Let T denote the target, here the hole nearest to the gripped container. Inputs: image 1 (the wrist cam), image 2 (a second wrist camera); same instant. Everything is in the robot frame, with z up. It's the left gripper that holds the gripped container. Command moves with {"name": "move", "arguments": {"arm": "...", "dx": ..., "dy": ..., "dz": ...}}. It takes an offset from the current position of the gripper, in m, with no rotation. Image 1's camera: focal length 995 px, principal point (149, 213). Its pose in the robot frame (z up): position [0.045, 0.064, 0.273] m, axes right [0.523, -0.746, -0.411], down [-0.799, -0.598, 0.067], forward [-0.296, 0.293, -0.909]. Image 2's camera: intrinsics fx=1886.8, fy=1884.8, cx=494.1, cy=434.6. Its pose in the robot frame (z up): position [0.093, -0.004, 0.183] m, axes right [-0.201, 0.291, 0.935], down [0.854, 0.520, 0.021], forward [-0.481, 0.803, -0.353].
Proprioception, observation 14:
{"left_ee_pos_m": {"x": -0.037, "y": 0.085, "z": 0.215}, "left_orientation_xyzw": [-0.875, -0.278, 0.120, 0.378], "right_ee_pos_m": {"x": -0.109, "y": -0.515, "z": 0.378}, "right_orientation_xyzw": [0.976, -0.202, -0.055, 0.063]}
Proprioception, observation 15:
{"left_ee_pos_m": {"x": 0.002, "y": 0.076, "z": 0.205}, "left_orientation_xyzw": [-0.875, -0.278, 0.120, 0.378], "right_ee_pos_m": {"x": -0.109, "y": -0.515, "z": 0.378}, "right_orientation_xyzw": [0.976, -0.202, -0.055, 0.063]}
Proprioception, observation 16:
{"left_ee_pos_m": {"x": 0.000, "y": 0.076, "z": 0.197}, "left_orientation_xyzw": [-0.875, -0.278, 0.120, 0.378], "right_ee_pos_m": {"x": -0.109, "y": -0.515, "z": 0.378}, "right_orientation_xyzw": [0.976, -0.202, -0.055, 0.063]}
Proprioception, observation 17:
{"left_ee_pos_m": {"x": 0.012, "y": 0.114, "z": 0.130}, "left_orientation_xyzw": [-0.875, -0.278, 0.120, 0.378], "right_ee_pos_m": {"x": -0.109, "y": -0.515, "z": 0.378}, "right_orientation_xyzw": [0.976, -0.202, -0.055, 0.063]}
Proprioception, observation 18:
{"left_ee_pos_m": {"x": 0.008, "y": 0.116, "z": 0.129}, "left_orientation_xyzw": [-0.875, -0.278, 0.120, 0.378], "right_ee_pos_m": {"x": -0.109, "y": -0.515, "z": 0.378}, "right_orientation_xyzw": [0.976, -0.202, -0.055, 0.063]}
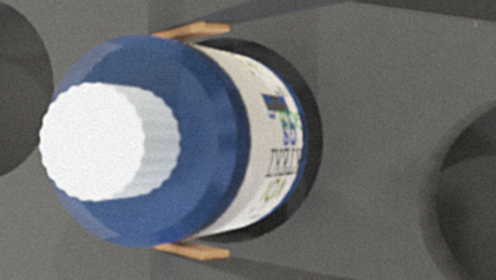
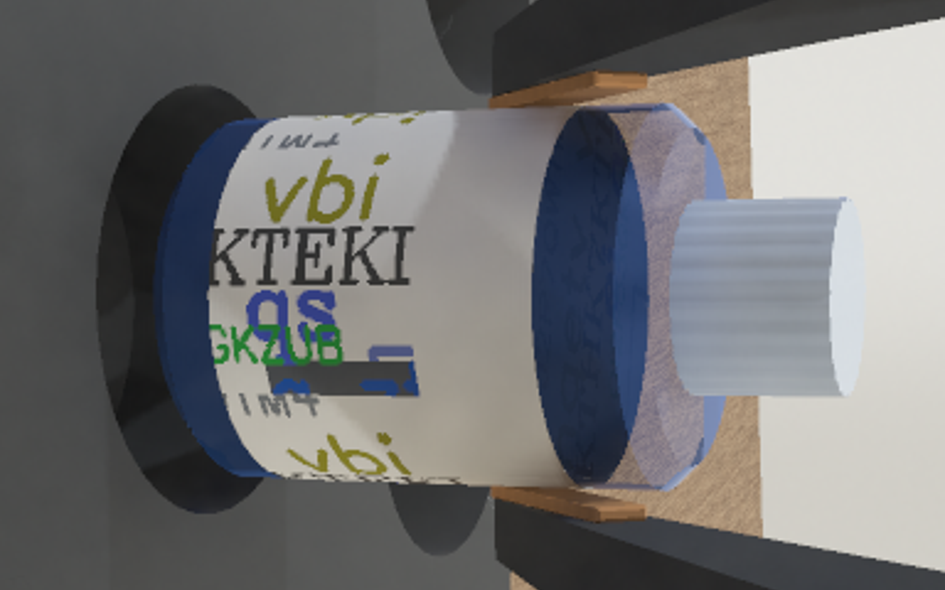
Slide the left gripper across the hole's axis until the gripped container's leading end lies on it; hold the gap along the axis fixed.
{"name": "move", "arguments": {"arm": "left", "dx": -0.001, "dy": 0.002, "dz": 0.000}}
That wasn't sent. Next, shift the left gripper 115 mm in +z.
{"name": "move", "arguments": {"arm": "left", "dx": 0.000, "dy": 0.000, "dz": 0.115}}
